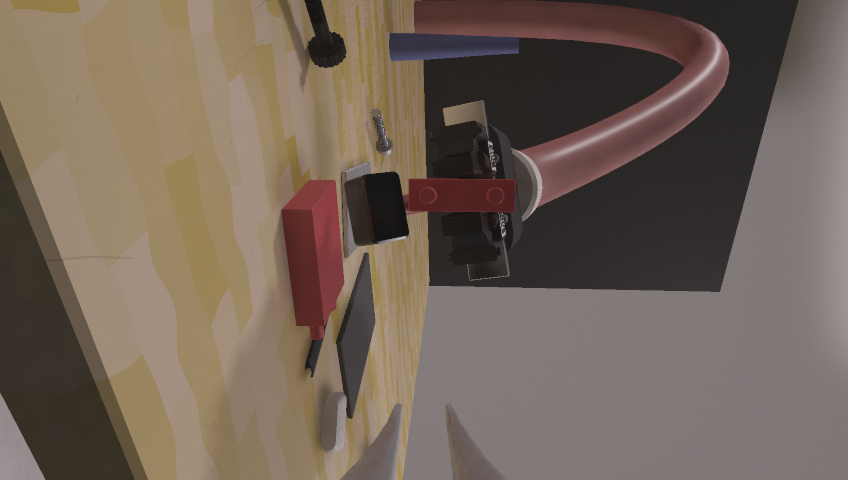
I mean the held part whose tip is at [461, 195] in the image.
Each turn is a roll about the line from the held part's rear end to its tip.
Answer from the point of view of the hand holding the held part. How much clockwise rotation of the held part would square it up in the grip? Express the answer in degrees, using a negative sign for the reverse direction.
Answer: 9.6
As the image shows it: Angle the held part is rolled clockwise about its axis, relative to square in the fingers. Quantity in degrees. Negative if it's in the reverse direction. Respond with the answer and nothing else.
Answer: 9.6
